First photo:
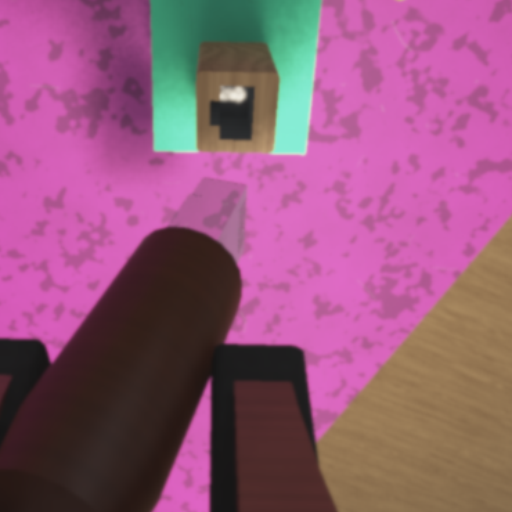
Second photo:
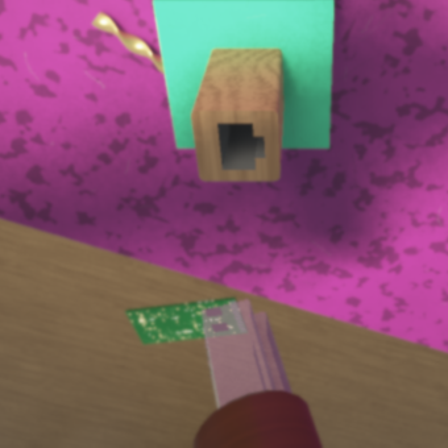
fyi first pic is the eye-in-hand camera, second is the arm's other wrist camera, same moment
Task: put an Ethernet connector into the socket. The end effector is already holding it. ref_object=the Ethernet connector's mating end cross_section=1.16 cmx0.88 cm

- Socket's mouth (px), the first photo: (236, 113)
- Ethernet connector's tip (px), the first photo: (224, 213)
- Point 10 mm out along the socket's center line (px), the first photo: (238, 130)
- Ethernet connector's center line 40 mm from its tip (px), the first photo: (95, 444)
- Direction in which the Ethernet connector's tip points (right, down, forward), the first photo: [0.32, -0.50, 0.81]
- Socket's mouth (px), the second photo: (237, 147)
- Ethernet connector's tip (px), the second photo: (228, 332)
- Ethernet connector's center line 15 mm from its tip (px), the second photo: (252, 431)
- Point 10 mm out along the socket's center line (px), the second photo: (231, 177)
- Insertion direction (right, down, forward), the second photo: [0.00, -0.55, 0.84]
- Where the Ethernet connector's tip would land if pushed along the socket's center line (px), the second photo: (252, 147)
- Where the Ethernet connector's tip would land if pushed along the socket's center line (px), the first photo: (221, 113)
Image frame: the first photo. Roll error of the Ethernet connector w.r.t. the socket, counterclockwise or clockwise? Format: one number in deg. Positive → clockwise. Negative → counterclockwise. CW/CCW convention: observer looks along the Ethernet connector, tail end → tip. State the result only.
0.1
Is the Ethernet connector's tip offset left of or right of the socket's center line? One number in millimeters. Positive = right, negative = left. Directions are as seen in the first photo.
-3
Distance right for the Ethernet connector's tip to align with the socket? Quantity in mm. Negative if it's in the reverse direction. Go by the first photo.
3
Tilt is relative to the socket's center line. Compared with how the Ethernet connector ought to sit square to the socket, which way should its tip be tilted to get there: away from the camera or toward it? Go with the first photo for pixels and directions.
Away from the camera
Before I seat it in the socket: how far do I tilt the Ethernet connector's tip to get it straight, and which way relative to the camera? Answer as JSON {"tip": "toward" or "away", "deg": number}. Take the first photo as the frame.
{"tip": "away", "deg": 2.6}
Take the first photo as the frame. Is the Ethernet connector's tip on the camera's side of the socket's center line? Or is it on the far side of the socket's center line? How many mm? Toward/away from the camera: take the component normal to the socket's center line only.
0 mm
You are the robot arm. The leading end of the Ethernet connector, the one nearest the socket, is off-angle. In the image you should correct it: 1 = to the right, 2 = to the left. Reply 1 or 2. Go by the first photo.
2
